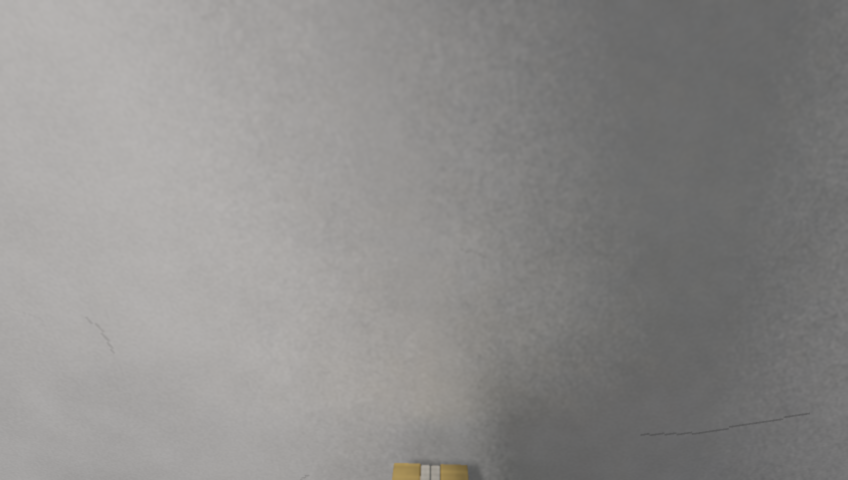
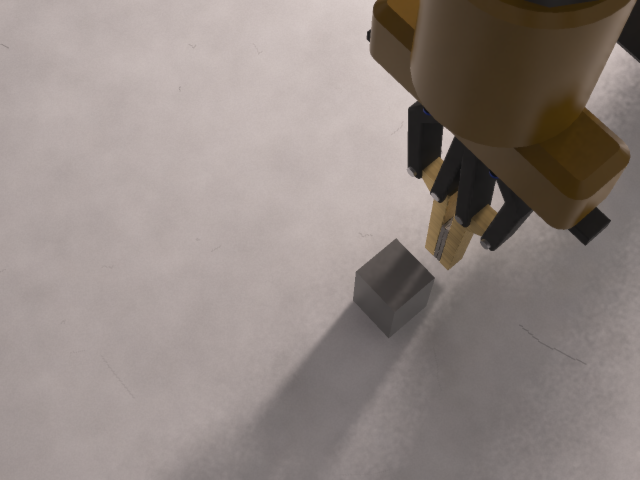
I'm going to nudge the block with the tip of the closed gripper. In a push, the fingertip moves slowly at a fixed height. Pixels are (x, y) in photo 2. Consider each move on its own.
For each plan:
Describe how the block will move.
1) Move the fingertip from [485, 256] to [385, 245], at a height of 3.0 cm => It slides, and turns counterclockwise by about 25° (seen from above).
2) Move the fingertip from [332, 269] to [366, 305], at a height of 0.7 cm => It slides, and turns counterclockwise by about 35° (seen from above).
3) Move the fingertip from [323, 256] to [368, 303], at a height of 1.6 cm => It slides, and turns counterclockwise by about 40° (seen from above).
